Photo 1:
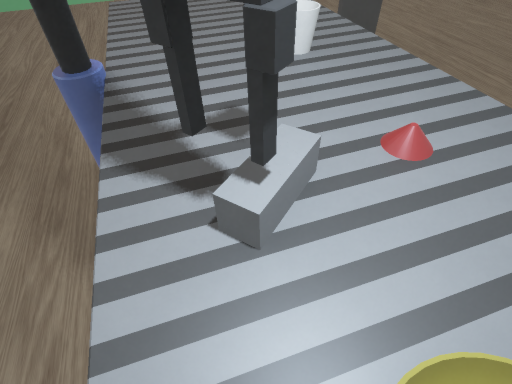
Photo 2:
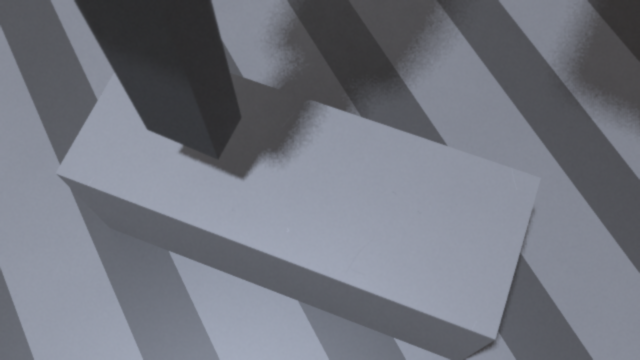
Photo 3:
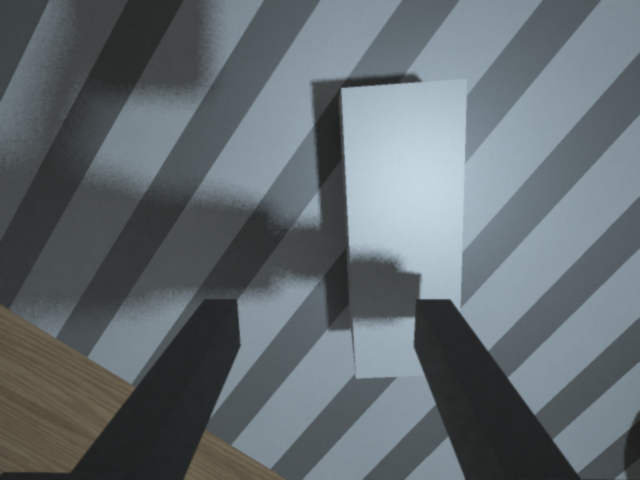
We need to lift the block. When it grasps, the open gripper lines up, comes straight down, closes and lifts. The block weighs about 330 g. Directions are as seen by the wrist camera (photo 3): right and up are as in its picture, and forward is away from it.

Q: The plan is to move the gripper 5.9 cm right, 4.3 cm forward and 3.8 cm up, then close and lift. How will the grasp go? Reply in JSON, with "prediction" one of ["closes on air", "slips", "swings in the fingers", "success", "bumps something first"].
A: {"prediction": "bumps something first"}

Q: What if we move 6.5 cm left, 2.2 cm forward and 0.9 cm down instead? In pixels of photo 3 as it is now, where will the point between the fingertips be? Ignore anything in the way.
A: [185, 332]

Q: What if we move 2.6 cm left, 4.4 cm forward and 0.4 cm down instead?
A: [274, 311]

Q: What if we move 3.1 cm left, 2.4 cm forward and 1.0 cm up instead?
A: [259, 290]

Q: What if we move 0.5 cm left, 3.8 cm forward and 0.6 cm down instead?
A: [316, 318]

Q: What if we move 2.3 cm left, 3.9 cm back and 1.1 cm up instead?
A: [253, 313]

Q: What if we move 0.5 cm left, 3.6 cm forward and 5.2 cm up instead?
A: [315, 203]

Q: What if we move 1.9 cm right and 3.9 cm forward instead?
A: [362, 306]

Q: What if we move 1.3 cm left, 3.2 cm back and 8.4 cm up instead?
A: [287, 83]
